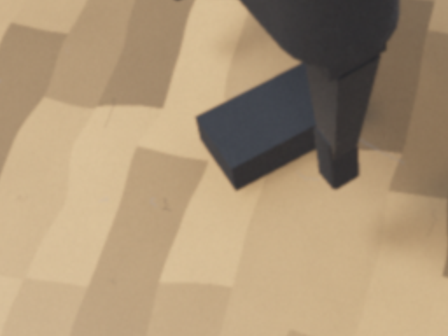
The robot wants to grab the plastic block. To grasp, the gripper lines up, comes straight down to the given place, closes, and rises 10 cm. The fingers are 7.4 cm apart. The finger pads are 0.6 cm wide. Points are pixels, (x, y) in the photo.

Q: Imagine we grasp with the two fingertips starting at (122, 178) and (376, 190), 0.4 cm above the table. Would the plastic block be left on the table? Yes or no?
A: Yes
